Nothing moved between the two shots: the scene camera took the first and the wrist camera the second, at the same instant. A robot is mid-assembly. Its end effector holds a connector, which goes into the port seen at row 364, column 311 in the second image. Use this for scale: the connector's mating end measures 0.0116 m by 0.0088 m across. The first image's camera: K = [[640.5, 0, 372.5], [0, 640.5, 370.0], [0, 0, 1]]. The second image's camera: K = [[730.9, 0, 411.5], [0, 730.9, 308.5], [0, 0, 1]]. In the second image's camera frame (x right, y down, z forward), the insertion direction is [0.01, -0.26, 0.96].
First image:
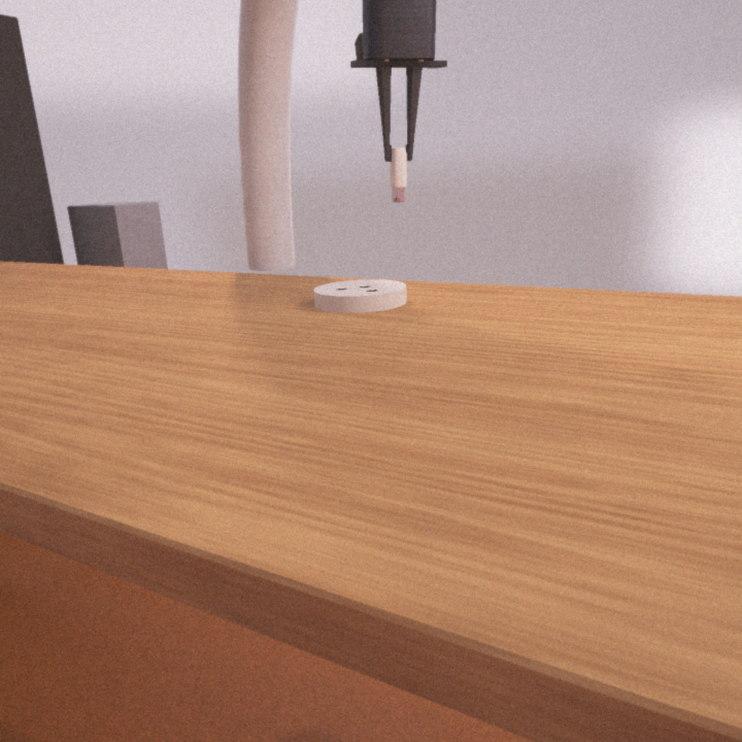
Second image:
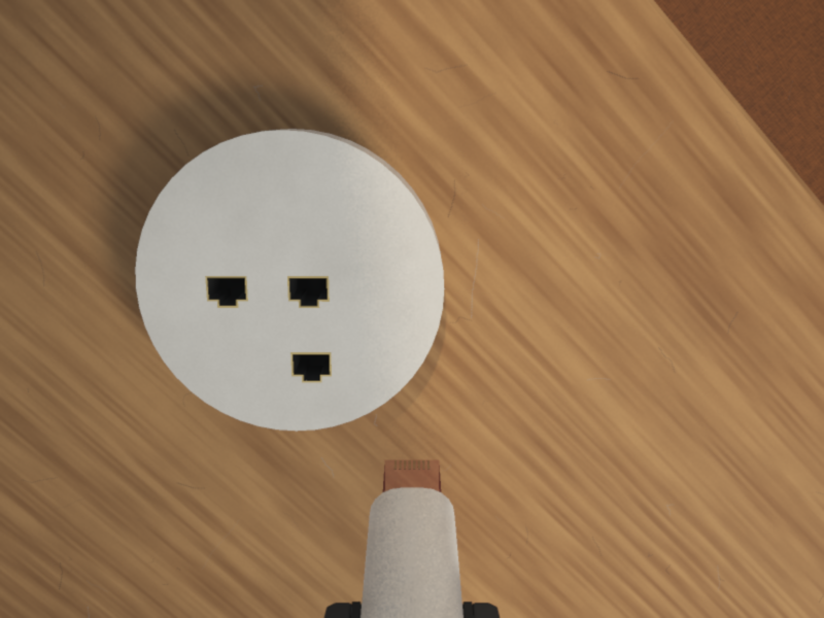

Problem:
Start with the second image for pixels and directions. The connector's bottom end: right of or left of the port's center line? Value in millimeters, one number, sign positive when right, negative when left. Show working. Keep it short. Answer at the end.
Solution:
Leading end at (412, 472), port at (311, 364)
Gap along the axis ≈ 87.9 mm
Pushed straight in, it lands at (414, 345)
Its miss has a component of 96.1 px right
Scale that way ≈ 3.01 px/mm
Offset = 96.1 / 3.01 = 31.9 mm
Answer: 31.9
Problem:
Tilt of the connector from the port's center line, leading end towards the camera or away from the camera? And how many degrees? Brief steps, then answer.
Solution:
If it were straight, the connector would be seen about 28° from end-on
It's seen about 33° from end-on
Its tail end leans 33 - 28 = 5° away from the camera, so its leading end points towards the camera
Answer: Towards, 5°
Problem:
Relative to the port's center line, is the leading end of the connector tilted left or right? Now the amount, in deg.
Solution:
Left, 2°
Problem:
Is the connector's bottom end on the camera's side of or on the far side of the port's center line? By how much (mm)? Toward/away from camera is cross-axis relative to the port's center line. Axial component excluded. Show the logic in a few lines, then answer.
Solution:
The second image: leading end at (412, 472), port at (311, 364)
The first image: leading end at (398, 201), port at (371, 290)
Let g be the gap along the axis, d the offset away from the second image's camera, and s the offset to the right in the second image
s ≈ 31.9 mm
In the second image it looks 13.3 mm out along the axis: 0.36 g + 0.92 d - 0.17 s = 13.3
In the first image it looks 89.3 mm out along the axis: 0.98 g - 0.18 d + 0.01 s = 89.3
Solving: g = 88.2 mm, d = -14.2 mm
Answer: Camera's side, 14.2 mm
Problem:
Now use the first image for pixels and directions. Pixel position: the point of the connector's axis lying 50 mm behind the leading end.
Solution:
(398, 150)
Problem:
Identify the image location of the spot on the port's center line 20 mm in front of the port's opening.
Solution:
(370, 271)
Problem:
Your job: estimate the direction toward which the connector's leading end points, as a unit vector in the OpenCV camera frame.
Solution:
[0.01, 0.92, 0.38]
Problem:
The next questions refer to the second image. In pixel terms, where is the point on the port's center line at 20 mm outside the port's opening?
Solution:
(302, 386)
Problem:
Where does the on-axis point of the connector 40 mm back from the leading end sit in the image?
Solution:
(412, 609)
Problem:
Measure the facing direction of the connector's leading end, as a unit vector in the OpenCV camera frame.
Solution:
[0.00, -0.35, 0.94]
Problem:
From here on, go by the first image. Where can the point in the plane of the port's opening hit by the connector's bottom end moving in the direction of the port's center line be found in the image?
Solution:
(400, 286)
